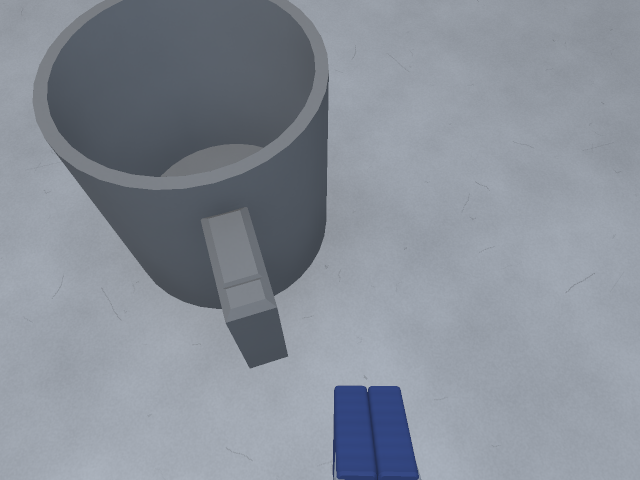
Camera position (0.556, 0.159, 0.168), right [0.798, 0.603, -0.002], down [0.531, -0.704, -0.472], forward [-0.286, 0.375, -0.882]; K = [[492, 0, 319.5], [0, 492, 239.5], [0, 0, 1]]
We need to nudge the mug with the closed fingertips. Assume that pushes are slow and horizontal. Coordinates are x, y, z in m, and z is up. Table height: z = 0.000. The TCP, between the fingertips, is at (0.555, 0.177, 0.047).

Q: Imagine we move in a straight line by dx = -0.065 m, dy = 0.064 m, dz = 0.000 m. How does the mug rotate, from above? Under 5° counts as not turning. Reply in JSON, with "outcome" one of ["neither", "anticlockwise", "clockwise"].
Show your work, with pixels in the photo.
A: The push goes from (365, 429) to (310, 127).
In the photo, it goes mostly up.
The center of mass is at (219, 184). Projected to the push's height, it's at (210, 157).
The push's line passes right of the center of mass.
Pushing up, right of the center of mass, turns it counterclockwise.
Answer: {"outcome": "anticlockwise"}

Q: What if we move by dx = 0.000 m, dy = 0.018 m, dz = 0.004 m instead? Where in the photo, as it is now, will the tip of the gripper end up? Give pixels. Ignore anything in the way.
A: (408, 364)

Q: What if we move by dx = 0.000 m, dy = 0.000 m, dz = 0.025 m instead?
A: (375, 412)
